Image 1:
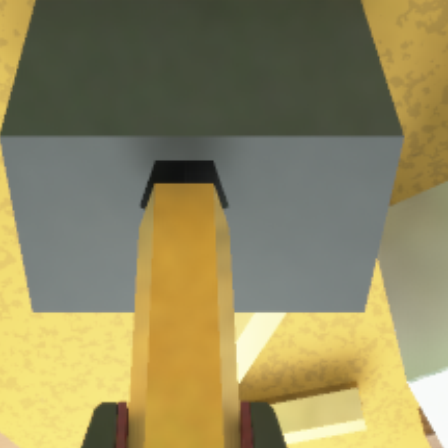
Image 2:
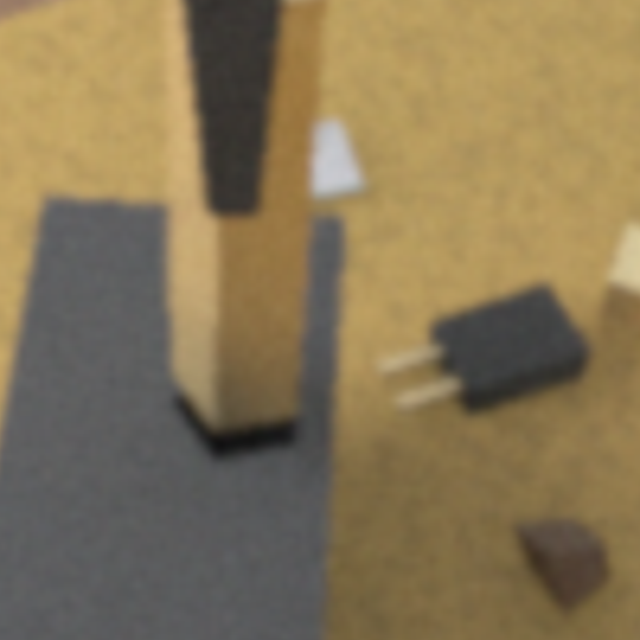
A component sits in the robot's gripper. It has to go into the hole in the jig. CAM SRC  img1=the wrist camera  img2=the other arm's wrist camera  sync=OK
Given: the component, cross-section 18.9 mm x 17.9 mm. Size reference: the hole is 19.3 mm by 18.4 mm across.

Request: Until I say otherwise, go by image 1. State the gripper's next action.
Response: It's lined up and straight, so guide it straight in.
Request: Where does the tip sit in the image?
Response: (184, 216)
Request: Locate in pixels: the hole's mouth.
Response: (184, 194)
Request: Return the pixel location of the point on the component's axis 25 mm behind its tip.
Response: (184, 298)
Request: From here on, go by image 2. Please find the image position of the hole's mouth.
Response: (241, 406)
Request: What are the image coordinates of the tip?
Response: (242, 376)
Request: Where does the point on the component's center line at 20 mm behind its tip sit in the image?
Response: (244, 290)
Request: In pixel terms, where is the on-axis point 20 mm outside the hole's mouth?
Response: (243, 324)
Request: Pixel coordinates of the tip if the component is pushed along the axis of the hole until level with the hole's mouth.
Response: (241, 406)
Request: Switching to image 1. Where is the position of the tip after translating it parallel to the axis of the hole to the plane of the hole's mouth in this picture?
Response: (184, 194)
